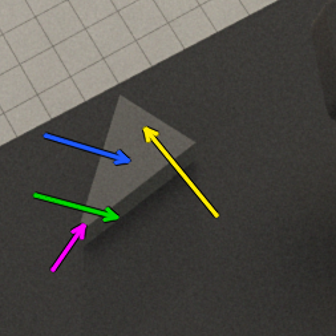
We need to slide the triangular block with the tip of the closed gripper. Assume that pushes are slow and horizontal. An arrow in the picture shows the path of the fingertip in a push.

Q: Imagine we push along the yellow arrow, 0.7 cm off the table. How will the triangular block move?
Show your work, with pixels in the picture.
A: The push goes from (216, 215) to (145, 129).
In the picture, it goes mostly up.
The center of mass is at (132, 164). Projected to the push's height, it's at (133, 169).
The push's line passes right of the center of mass.
Pushing up, right of the center of mass, turns it counterclockwise.
Answer: It slides, and turns counterclockwise by about 50° (seen from above).
